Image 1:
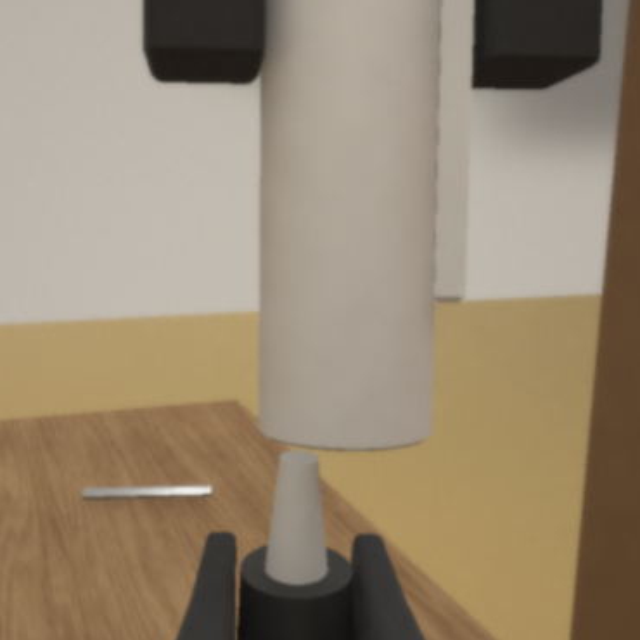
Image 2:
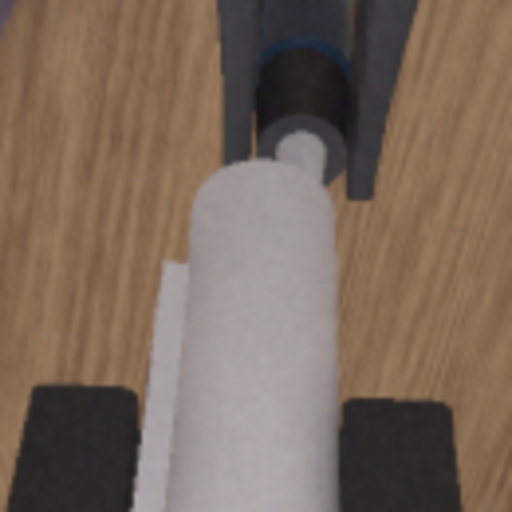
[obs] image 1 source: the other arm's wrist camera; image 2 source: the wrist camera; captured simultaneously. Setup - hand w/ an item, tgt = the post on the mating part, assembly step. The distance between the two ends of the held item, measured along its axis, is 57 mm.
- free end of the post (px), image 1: (298, 457)
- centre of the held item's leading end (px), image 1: (344, 431)
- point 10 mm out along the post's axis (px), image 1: (301, 345)
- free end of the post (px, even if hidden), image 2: (300, 204)
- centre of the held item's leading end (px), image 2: (263, 215)
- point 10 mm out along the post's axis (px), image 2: (300, 258)
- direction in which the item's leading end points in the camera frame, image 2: [0.09, -0.50, 0.86]
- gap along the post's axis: 2.3 mm
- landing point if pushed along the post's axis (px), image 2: (263, 203)
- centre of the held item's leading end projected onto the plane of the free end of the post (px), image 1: (343, 456)
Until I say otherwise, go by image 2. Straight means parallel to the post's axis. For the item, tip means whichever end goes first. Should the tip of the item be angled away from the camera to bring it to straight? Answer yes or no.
yes
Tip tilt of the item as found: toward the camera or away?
As found, the tip is tilted 8° toward the camera.
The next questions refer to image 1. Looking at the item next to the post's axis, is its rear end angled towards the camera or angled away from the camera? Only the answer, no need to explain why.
away
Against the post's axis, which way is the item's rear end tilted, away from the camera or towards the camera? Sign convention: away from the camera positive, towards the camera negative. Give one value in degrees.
8
